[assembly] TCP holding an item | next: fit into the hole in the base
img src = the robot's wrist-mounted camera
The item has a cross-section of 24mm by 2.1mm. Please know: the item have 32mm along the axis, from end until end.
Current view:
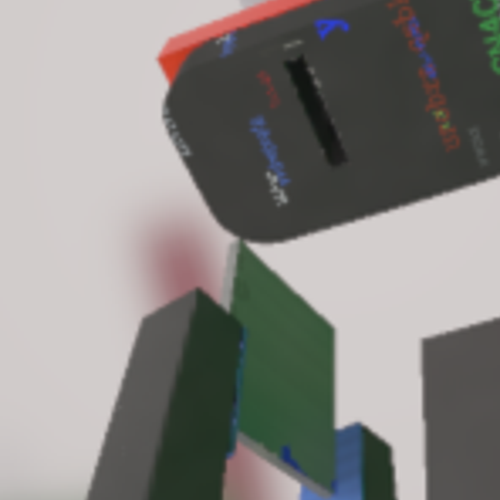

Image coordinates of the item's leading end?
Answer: [284, 287]

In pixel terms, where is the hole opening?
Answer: [317, 114]

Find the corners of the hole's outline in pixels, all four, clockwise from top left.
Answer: [284, 62], [303, 55], [349, 163], [331, 168]

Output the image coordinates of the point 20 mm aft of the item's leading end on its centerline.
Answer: [278, 388]

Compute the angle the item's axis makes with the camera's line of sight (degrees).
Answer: 44

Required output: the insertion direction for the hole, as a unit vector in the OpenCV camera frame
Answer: [0.04, -0.46, 0.89]

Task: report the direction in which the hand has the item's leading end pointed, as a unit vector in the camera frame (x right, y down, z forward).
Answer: [0.00, -0.53, 0.85]

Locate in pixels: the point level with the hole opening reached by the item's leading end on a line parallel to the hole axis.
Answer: [304, 141]

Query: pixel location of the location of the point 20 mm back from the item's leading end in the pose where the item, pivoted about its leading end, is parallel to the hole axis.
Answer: [272, 380]

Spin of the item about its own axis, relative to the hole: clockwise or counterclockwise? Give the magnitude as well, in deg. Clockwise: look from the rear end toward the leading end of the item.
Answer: 15° counterclockwise

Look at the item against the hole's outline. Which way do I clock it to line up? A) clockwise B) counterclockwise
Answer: A

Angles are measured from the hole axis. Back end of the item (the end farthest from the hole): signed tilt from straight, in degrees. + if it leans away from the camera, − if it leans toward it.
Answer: 4°

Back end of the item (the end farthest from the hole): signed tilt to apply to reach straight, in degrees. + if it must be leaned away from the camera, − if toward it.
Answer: -4°

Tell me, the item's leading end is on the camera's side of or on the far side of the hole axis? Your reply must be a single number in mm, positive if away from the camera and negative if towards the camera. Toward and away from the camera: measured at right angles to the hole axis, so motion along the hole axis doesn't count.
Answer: +6.7

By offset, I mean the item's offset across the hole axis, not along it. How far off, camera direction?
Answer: 6.7 mm too far from the camera.
